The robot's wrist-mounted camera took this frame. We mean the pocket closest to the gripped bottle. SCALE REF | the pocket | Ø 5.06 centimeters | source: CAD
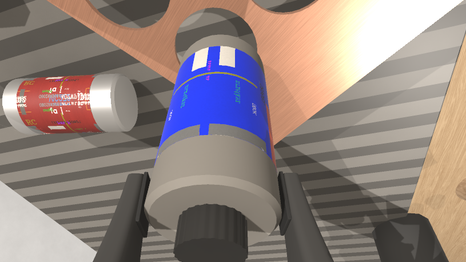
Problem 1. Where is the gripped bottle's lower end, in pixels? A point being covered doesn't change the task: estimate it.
(221, 75)
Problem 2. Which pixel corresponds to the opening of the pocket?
(215, 52)
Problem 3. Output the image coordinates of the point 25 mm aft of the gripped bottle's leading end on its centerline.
(220, 100)
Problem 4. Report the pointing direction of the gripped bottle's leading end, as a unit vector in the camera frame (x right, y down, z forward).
[0.02, -0.75, 0.66]
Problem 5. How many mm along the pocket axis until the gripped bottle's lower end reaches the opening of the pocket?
17 mm
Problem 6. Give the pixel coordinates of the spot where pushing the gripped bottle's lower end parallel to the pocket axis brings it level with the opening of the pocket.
(223, 60)
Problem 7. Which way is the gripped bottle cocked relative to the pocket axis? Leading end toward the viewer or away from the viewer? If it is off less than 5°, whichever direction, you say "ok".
ok
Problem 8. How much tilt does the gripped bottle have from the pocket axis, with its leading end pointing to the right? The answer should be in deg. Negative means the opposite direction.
-2
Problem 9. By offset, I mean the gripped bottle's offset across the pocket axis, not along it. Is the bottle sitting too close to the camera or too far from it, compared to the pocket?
Too far
